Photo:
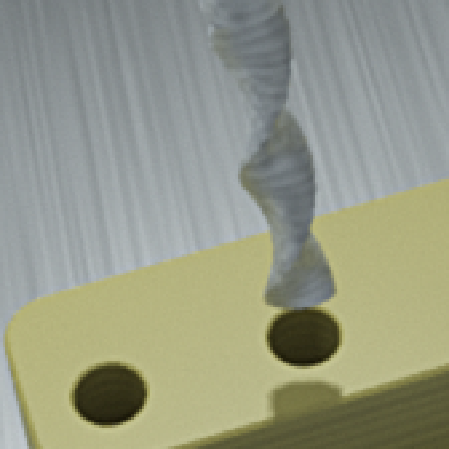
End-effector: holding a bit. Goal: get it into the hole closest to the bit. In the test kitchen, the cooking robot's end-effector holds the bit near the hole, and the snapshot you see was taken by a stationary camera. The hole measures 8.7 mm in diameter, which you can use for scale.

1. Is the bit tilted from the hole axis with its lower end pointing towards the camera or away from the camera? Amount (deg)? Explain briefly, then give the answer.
Lower end at [299, 295]
30 mm back along its center line: [265, 118]
If it were straight, that would be at [286, 120]
The difference has a component of 5.0 px away from the camera
At about 7.2 px/mm, that's 5.0 / 7.2 = 0.7 mm
Its rear end leans asin(0.7 / 30) = 1° that way, so its lower end points towards the camera
Final answer: 1° towards
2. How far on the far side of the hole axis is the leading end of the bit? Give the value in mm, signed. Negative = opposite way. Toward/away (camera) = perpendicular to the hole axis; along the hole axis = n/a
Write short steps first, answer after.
Lower end at [299, 295], hole at [304, 335]
Gap along the axis ≈ 11.7 mm
Pushed straight in, it lands at [304, 356]
Its miss has a component of 20.6 px towards the camera
Scale that way ≈ 6.95 px/mm
Offset = 20.6 / 6.95 = 3.0 mm
Final answer: -3.0
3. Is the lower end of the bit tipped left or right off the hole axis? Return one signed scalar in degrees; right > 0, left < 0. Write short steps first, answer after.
Lower end at [299, 295]
30 mm back along its center line: [265, 118]
If it were straight, that would be at [286, 120]
The difference has a component of 20.6 px left
At about 9.62 px/mm, that's 20.6 / 9.62 = 2.1 mm
Its rear end leans asin(2.1 / 30) = 4° that way, so its lower end points right
Final answer: 4
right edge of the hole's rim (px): [341, 333]
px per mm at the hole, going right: 8.5
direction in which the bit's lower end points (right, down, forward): [0.16, 0.68, 0.71]
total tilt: 4°
